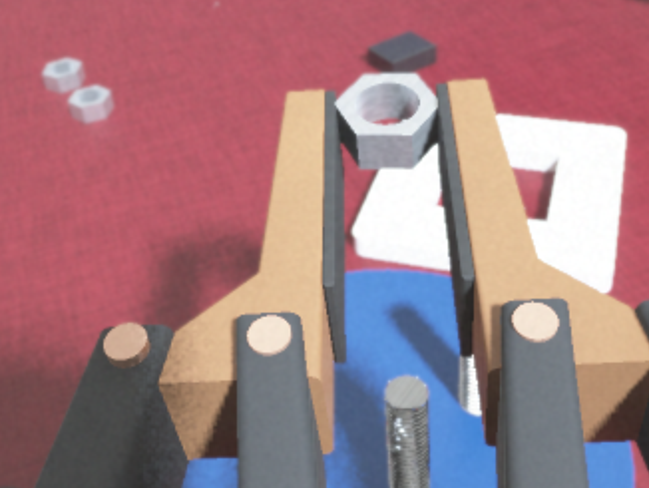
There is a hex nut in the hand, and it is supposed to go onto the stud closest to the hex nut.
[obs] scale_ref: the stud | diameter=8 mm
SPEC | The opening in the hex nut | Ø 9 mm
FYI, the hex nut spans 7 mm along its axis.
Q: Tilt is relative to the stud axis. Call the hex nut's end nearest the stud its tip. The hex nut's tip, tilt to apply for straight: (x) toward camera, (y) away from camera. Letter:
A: x

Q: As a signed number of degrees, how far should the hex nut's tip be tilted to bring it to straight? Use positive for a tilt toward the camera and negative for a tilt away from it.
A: +9°

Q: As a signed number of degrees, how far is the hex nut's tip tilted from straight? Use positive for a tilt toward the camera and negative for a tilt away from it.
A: -9°

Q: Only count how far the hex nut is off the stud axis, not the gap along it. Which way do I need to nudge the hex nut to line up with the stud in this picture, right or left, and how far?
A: Right, 1.1 mm
